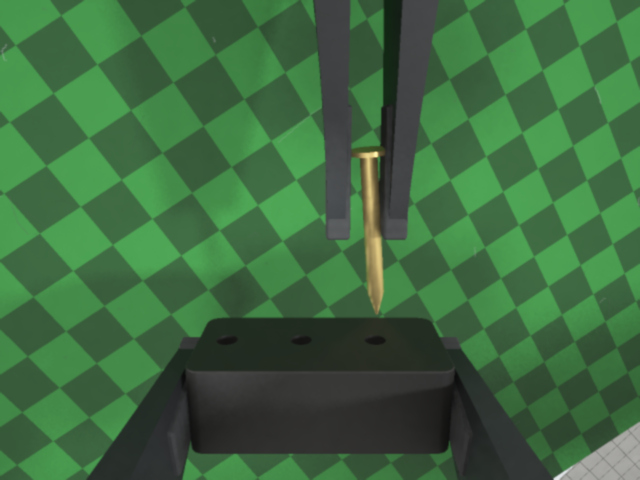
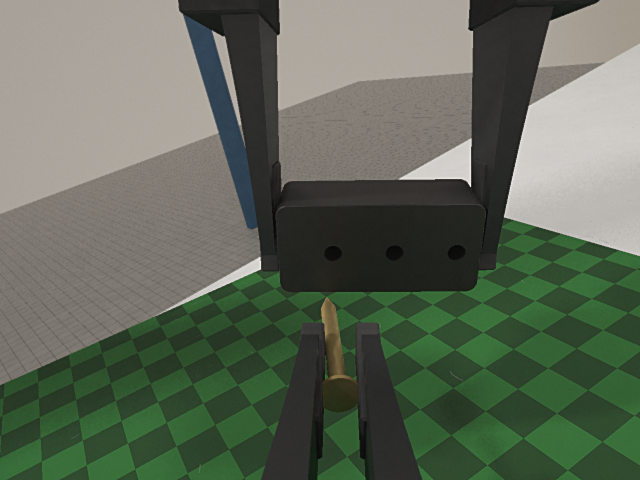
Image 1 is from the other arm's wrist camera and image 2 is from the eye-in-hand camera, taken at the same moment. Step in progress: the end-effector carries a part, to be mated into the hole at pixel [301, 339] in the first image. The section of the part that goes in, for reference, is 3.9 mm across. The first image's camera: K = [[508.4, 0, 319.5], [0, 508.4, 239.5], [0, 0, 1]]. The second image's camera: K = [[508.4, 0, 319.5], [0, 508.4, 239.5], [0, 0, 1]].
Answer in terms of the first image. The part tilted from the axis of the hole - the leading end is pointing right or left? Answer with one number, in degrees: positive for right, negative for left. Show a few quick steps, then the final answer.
Leading end at (376, 313)
30 mm back along its center line: (370, 192)
If it were straight, that would be at (380, 190)
The difference has a component of 10.8 px left
At about 4.5 px/mm, that's 10.8 / 4.5 = 2.4 mm
Its back end leans asin(2.4 / 30) = 5° that way, so its leading end points right
=> 5
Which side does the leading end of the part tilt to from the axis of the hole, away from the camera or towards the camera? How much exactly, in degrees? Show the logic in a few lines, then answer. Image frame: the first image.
If it were straight, the part would be seen about 67° from end-on
It's seen about 62° from end-on
Its back end leans 67 - 62 = 5° towards the camera, so its leading end points away from the camera
=> 5° away
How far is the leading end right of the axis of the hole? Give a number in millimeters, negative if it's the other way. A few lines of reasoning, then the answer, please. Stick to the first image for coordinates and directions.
Leading end at (376, 313), hole at (301, 339)
Gap along the axis ≈ 0.2 mm
Pushed straight in, it lands at (376, 314)
Its miss has a component of 75.0 px right
Scale that way ≈ 4.39 px/mm
Offset = 75.0 / 4.39 = 17.1 mm
=> 17.1
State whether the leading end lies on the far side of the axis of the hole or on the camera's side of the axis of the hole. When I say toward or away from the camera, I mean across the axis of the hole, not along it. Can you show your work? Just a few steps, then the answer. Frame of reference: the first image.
The first image: leading end at (376, 313), hole at (301, 339)
The second image: leading end at (327, 298), hole at (394, 253)
Let g be the gap along the axis, d the offset away from the first image's camera, and s the offset to the right in the first image
s ≈ 17.1 mm
In the first image it looks 5.9 mm out along the axis: 0.9 g + 0.44 d - 0.04 s = 5.9
In the second image it looks 8.3 mm out along the axis: 0.48 g + 0.85 d - 0.23 s = 8.3
Solving: g = 0.4 mm, d = 14.2 mm
=> Far side
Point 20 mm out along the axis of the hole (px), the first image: (300, 250)
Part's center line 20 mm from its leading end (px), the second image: (332, 340)
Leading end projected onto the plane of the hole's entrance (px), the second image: (327, 297)
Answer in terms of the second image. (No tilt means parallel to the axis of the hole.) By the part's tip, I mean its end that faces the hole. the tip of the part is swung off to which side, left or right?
left
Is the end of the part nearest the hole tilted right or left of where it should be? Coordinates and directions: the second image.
left
